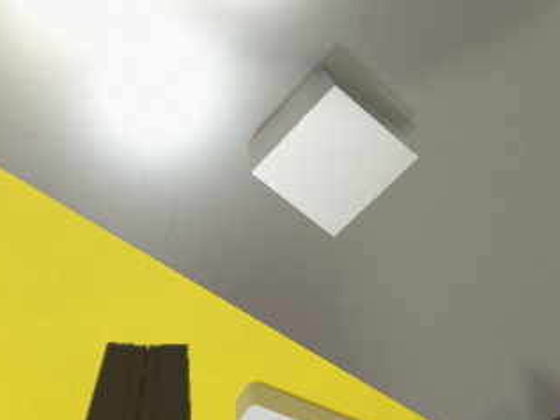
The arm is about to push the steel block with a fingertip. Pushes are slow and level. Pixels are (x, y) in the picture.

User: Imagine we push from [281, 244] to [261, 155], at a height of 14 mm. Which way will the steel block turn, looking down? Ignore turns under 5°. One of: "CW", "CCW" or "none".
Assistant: CW

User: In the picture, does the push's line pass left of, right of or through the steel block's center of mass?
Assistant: Left of it

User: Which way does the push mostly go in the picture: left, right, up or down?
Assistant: up
